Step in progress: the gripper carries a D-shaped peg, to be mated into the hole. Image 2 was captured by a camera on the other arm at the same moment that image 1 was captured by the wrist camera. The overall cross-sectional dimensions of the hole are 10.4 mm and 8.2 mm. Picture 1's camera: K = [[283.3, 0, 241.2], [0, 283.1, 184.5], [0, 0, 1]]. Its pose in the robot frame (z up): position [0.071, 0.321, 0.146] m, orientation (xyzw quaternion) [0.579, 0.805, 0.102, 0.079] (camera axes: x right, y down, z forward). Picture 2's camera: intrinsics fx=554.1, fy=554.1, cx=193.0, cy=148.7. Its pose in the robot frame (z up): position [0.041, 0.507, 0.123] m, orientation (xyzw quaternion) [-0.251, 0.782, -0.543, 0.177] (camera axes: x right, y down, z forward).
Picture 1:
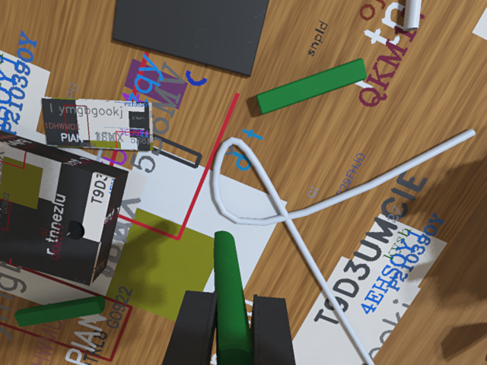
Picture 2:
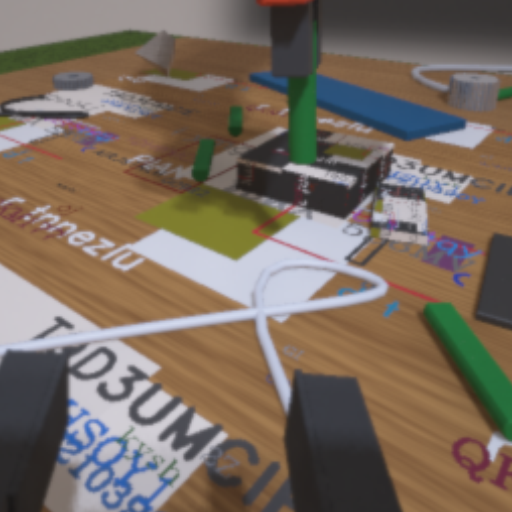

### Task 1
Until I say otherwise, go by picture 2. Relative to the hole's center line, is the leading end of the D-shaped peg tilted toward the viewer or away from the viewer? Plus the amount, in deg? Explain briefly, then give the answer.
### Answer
If it were straight, the D-shaped peg would be seen about 69° from end-on
It's seen about 63° from end-on
Its rear end leans 69 - 63 = 6° toward the viewer, so its leading end points away from the viewer
Answer: away, 6 deg
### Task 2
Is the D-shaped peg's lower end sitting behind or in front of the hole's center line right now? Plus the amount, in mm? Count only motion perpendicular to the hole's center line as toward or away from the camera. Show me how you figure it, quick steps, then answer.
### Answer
Picture 2: leading end at [302, 159], hole at [298, 161]
Picture 1: leading end at [221, 241], hole at [74, 230]
Let g be the gap along the axis, d the offset away from picture 2's camera, and s the offset to the right in picture 2
s ≈ 1.6 mm
In picture 2 it looks 0.9 mm out along the axis: 0.93 g + 0.36 d = 0.9
In picture 1 it looks 35.1 mm across the axis (down is positive): -0.48 d - 0.88 s = 35.1
Solving: g = 30.4 mm, d = -76.1 mm
Answer: in front, 76.1 mm
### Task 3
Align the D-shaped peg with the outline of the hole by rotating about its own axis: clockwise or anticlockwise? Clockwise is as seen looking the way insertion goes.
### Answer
clockwise
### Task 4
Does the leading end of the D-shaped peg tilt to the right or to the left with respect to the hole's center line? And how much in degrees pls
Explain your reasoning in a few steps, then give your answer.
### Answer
Leading end at [302, 159]
20 mm back along its center line: [302, 109]
If it were straight, that would be at [306, 107]
The difference has a component of 4.1 px to the left
At about 2.87 px/mm, that's 4.1 / 2.87 = 1.4 mm
Its rear end leans asin(1.4 / 20) = 4° that way, so its leading end points to the right
Answer: right, 4 deg
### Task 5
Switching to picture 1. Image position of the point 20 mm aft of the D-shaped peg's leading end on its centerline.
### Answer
[224, 273]
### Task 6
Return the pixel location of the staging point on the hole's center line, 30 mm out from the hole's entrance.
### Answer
[29, 261]
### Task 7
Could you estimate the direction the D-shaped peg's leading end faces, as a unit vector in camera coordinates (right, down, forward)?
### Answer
[-0.11, -0.31, 0.94]
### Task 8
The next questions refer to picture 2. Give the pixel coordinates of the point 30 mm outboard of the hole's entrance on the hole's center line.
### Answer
[302, 105]
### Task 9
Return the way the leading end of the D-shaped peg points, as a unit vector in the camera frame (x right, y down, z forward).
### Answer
[0.10, 0.90, 0.43]
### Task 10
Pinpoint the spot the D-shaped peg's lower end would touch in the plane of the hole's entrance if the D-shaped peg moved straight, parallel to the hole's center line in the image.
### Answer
[297, 232]
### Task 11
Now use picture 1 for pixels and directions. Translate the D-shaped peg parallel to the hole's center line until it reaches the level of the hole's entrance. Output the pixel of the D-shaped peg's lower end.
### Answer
[226, 213]
